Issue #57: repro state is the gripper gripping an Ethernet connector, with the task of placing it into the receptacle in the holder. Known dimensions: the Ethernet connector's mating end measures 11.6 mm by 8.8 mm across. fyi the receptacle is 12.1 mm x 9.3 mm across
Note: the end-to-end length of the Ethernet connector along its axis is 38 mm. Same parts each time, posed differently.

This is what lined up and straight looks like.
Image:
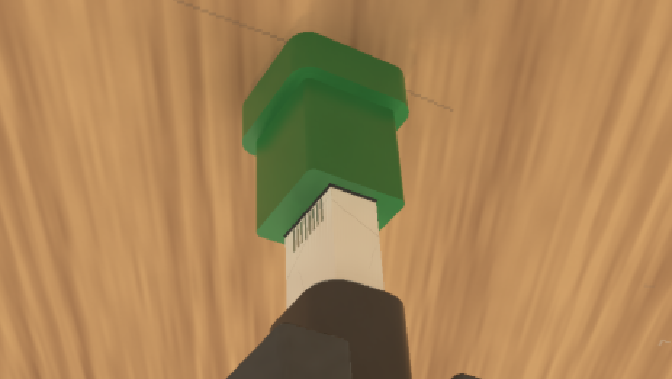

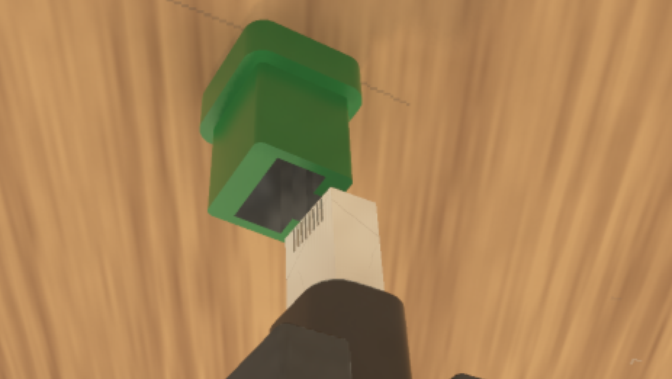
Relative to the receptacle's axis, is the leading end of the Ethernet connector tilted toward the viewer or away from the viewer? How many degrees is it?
5 degrees toward

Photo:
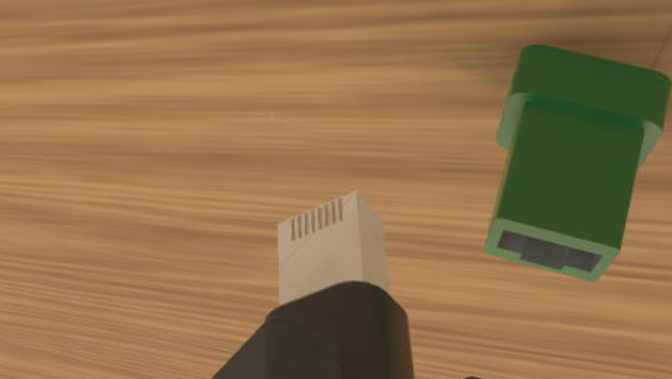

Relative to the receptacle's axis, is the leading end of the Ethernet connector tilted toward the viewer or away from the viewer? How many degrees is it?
21 degrees away

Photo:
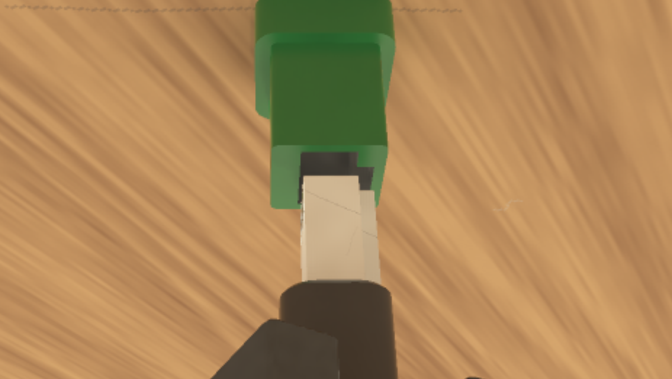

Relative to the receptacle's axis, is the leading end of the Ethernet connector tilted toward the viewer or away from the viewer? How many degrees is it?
0 degrees

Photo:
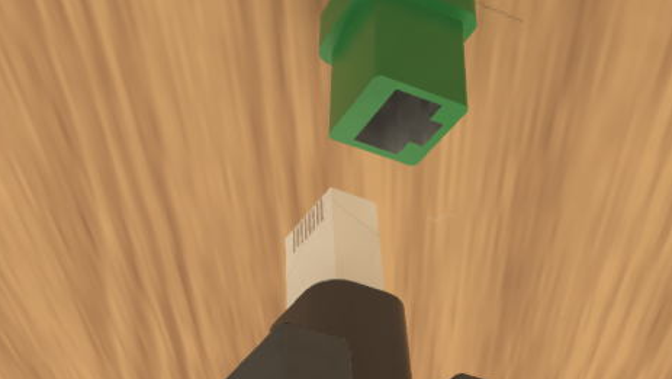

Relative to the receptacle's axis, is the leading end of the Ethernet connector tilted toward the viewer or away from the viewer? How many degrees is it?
4 degrees away

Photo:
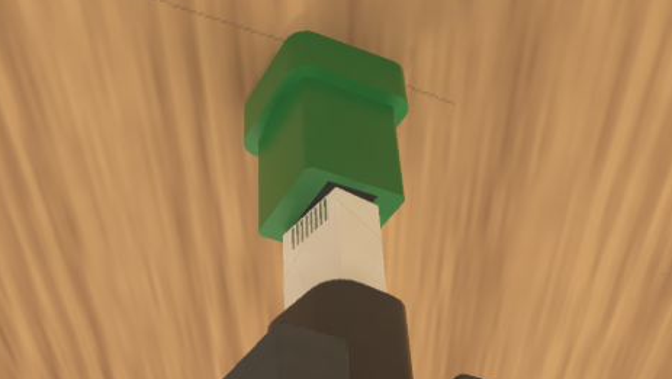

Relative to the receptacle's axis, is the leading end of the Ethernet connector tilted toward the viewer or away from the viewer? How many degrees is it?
0 degrees

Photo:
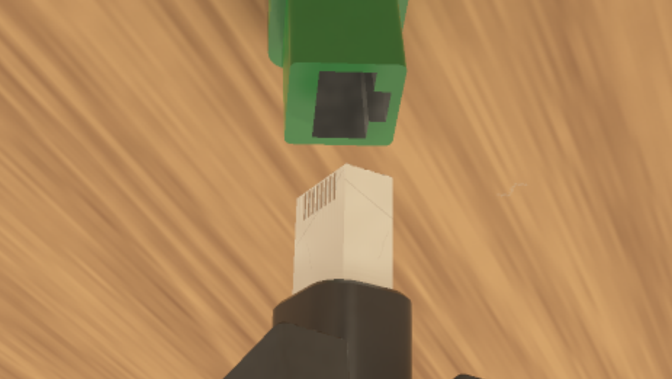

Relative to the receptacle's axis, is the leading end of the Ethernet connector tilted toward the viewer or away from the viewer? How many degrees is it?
13 degrees toward

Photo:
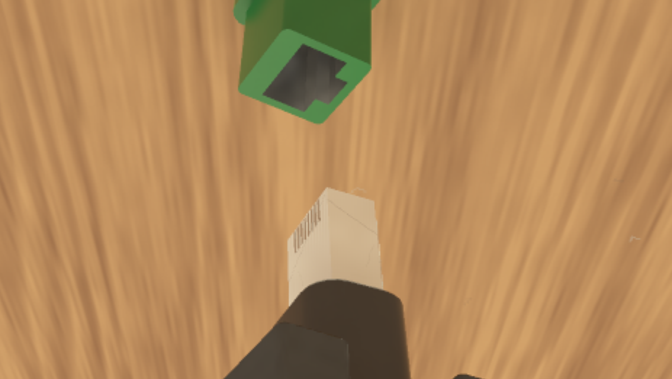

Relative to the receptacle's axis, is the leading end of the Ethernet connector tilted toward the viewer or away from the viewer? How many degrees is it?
3 degrees away
